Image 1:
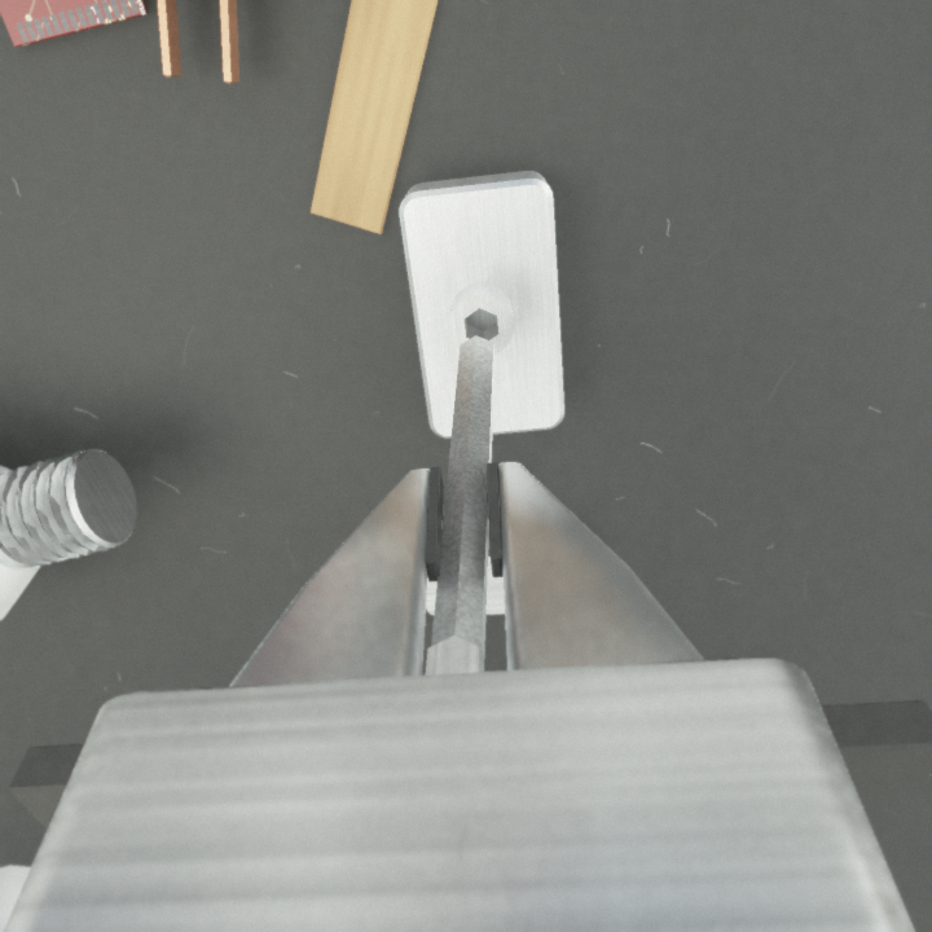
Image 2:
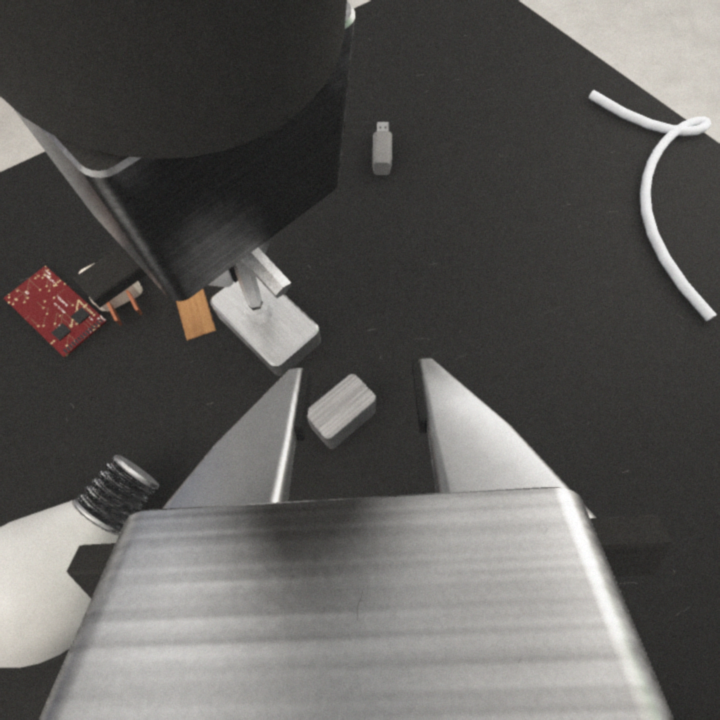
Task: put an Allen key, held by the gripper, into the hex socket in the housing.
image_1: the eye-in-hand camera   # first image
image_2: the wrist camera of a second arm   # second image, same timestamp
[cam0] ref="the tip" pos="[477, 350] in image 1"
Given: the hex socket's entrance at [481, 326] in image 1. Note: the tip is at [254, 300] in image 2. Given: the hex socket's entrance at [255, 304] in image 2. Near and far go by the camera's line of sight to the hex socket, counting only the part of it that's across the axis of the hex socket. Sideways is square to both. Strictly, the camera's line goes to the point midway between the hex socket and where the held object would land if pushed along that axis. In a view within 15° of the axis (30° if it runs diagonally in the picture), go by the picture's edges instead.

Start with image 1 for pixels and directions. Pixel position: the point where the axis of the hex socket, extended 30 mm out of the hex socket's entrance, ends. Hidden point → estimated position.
[480, 374]

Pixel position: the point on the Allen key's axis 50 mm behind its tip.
[466, 520]

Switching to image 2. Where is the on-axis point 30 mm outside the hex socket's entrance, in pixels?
[242, 273]

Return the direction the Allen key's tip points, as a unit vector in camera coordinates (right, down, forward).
[-0.12, 0.18, 0.98]

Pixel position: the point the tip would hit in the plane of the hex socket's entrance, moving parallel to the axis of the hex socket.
[257, 308]

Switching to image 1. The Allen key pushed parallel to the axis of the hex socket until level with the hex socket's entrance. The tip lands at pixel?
[478, 338]

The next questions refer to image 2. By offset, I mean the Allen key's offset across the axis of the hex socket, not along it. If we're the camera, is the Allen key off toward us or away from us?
toward us

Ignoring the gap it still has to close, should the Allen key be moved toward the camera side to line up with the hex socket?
No

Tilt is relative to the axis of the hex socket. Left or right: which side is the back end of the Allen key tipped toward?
Right

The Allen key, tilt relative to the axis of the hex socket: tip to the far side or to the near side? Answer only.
far side

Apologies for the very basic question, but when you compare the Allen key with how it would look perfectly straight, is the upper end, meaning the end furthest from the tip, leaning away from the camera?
No

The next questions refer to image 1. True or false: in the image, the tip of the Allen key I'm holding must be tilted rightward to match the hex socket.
False
